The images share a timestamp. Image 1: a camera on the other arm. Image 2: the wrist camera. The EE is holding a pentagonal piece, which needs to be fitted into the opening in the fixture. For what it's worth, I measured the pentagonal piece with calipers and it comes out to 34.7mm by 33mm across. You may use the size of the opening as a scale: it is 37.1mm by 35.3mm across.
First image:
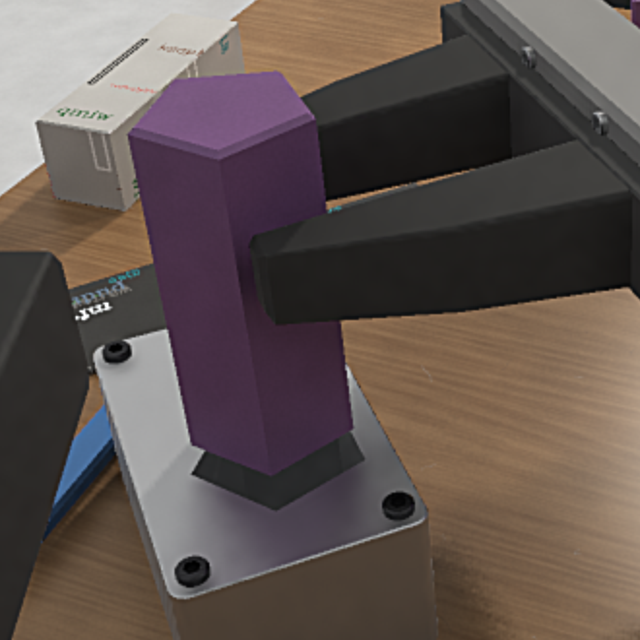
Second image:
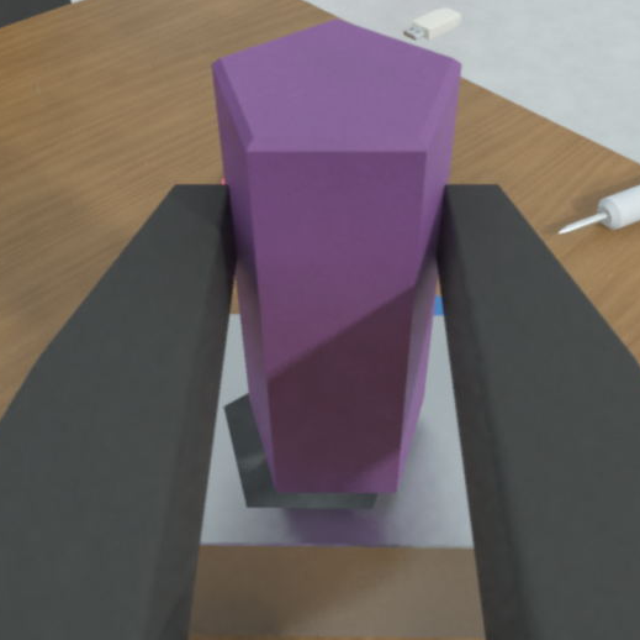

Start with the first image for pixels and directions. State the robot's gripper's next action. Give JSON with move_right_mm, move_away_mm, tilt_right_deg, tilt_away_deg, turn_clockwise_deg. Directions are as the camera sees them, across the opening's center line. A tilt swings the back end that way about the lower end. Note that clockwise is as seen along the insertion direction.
{"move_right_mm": 0.4, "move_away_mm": -4.7, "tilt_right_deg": 0, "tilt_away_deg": -1, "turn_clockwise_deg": 1}
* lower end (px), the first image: [274, 424]
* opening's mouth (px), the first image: [279, 448]
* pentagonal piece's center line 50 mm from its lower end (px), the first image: [242, 231]
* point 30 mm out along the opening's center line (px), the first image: [262, 338]
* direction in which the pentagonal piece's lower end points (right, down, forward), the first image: [0.03, 0.83, 0.56]
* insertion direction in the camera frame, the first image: [0.02, 0.82, 0.57]
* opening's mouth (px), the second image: [313, 432]
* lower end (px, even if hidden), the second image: [336, 426]
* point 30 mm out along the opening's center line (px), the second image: [307, 331]
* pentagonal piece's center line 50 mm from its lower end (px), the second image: [336, 234]
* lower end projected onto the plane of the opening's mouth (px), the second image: [336, 435]
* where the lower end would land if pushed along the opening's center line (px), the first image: [275, 434]
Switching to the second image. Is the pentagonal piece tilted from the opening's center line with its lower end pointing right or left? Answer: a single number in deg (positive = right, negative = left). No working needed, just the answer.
-1
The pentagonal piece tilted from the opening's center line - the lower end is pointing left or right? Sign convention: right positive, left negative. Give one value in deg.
-1
